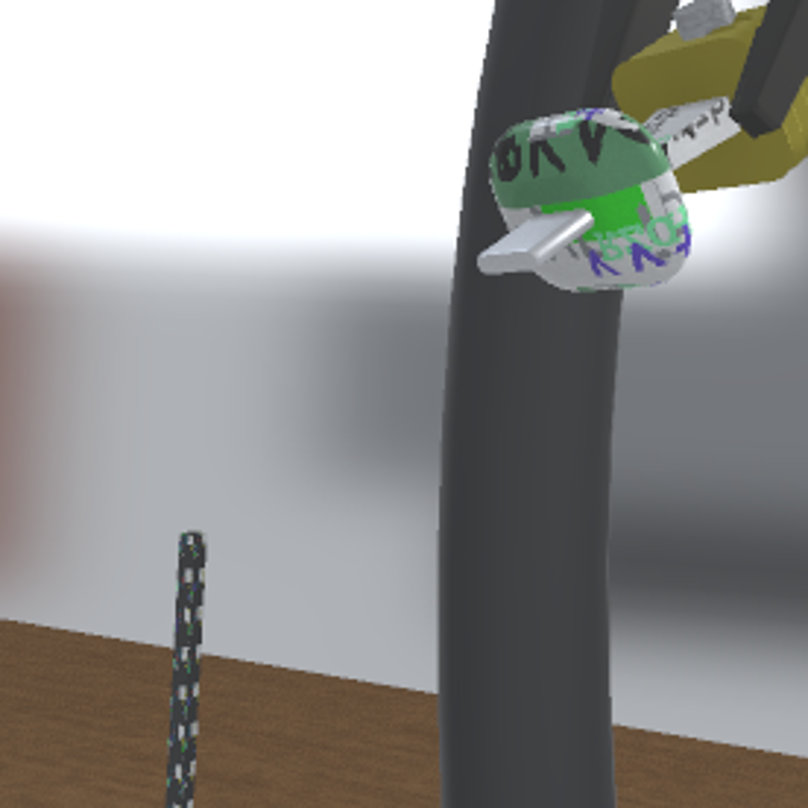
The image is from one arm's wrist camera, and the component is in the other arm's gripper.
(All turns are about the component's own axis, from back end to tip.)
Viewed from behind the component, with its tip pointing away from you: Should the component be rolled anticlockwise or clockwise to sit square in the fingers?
clockwise
